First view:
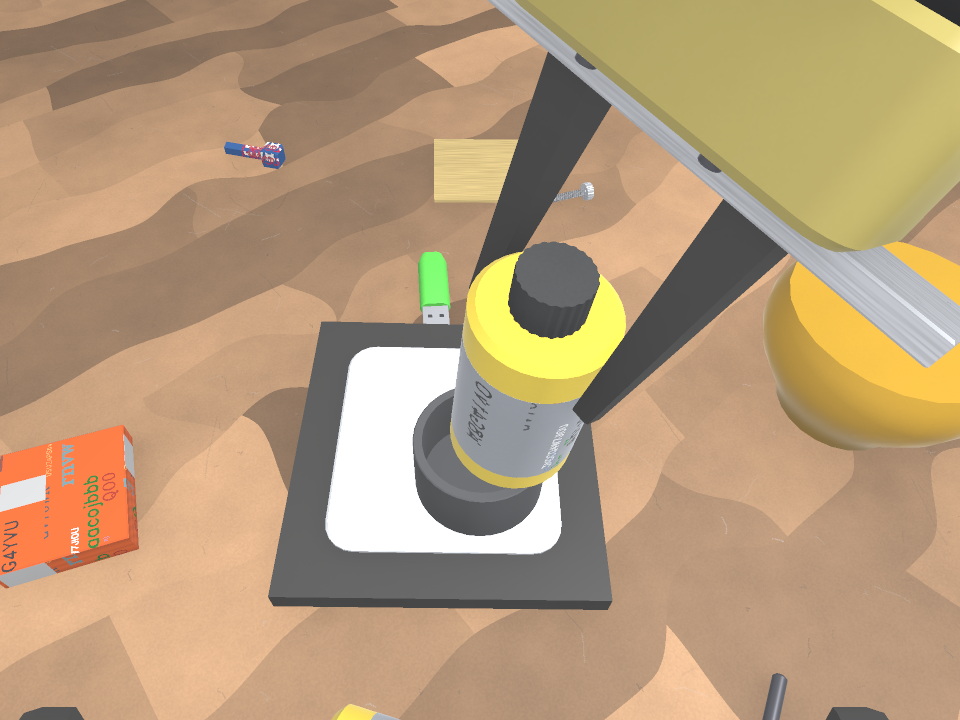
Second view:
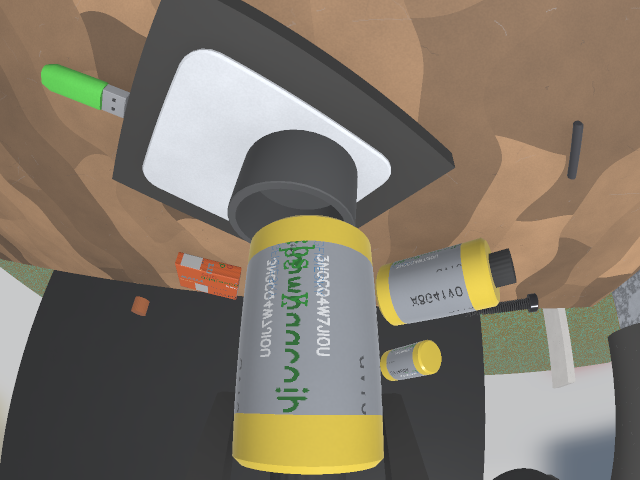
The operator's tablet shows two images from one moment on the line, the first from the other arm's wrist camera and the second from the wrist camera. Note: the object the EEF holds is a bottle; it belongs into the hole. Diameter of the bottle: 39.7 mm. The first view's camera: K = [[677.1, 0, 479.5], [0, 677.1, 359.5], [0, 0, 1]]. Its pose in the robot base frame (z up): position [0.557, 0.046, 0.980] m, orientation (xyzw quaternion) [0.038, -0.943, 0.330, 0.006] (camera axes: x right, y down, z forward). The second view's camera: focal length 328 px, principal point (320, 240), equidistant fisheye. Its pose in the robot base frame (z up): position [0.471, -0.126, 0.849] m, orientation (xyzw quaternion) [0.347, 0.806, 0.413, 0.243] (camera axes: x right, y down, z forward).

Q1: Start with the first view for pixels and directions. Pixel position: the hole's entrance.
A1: (481, 438)
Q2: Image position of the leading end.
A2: (510, 433)
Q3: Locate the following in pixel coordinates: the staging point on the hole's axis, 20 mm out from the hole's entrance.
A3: (483, 405)
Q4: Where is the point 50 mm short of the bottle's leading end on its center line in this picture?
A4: (535, 347)
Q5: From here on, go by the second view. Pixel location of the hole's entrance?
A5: (289, 226)
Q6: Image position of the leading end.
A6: (310, 247)
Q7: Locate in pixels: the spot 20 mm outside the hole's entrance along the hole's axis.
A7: (280, 275)
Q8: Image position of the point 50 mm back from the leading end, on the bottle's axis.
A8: (308, 403)
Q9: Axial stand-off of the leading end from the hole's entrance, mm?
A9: 10.8 mm
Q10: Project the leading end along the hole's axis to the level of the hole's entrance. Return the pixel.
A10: (314, 221)
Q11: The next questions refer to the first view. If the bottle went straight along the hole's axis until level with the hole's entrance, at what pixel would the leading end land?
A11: (507, 451)
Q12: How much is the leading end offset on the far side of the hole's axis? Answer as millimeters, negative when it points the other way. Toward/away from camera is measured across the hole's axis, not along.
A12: -3.7
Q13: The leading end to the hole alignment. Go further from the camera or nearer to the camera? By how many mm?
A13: Further, 3.7 mm
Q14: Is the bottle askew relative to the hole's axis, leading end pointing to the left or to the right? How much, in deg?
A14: Left, 4°
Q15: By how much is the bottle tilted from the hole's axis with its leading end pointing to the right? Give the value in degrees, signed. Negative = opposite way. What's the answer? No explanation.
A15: -4
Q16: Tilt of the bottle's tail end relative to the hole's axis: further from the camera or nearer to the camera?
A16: Nearer
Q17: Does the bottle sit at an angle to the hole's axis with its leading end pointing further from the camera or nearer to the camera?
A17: Further
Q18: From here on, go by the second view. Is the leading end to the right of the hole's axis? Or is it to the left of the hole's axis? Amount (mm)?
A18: Right, 8.3 mm
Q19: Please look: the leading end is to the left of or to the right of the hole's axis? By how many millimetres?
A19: Right, 8.3 mm
